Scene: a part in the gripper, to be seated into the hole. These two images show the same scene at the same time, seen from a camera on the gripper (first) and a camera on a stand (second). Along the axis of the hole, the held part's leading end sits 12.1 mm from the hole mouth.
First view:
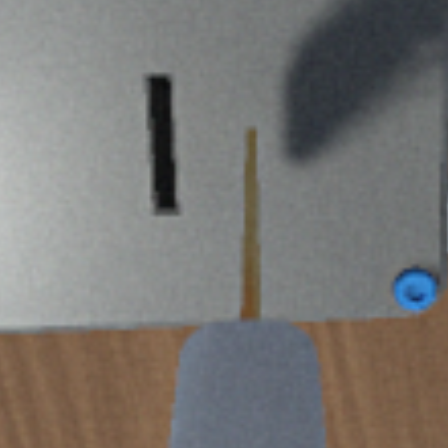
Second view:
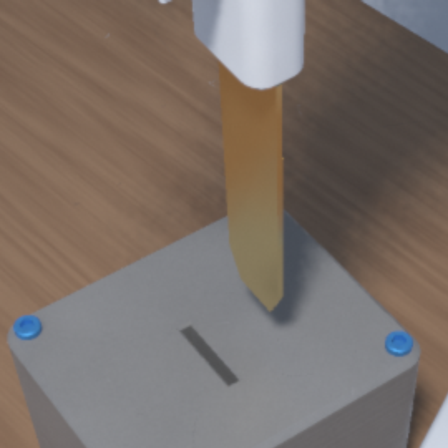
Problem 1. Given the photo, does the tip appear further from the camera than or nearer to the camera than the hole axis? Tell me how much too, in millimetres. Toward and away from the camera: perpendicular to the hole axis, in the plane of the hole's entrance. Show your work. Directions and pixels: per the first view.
The first view: tip at (253, 174), hole at (163, 145)
The second view: tip at (256, 294), hole at (209, 353)
Let g be the gap along the axis, d the offset away from the first view's camera, and s the offset to the right in the first view
s ≈ 12.5 mm
In the first view it looks 2.2 mm out along the axis: 0.27 g + 0.96 d - 0.12 s = 2.2
In the second view it looks 11.8 mm out along the axis: 0.64 g - 0.69 d + 0.34 s = 11.8
Solving: g = 12.2 mm, d = 0.4 mm
=> Further, 0.4 mm

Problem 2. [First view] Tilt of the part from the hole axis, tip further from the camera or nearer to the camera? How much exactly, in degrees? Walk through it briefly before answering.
If it were straight, the part would be seen about 17° from end-on
It's seen about 20° from end-on
Its rear end leans 20 - 17 = 3° further from the camera, so its tip points nearer to the camera
=> Nearer, 3°

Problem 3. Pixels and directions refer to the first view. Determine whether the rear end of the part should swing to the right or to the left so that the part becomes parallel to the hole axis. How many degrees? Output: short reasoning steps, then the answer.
Tip at (253, 174)
50 mm back along its center line: (251, 346)
If it were straight, that would be at (267, 323)
The difference has a component of 15.1 px to the left
At about 10.28 px/mm, that's 15.1 / 10.28 = 1.5 mm
Its rear end leans asin(1.5 / 50) = 2° that way, so its tip points to the right
=> Right, 2°

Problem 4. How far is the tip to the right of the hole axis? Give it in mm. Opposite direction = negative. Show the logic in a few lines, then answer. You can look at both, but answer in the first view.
Tip at (253, 174), hole at (163, 145)
Gap along the axis ≈ 12.1 mm
Pushed straight in, it lands at (251, 149)
Its miss has a component of 88.2 px to the right
Scale that way ≈ 7.06 px/mm
Offset = 88.2 / 7.06 = 12.5 mm
=> 12.5

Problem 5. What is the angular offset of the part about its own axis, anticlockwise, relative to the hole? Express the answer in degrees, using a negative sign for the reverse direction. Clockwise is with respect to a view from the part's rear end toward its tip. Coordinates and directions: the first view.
0
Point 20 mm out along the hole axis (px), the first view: (157, 187)
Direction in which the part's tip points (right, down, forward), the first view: [-0.02, -0.33, 0.94]
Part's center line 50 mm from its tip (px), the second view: (250, 117)
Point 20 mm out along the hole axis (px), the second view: (204, 291)
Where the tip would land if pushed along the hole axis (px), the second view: (257, 331)

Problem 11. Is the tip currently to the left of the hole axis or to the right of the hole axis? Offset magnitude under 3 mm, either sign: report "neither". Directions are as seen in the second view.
Right

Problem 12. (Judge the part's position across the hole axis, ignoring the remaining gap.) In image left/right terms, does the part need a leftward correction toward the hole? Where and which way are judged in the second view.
Yes
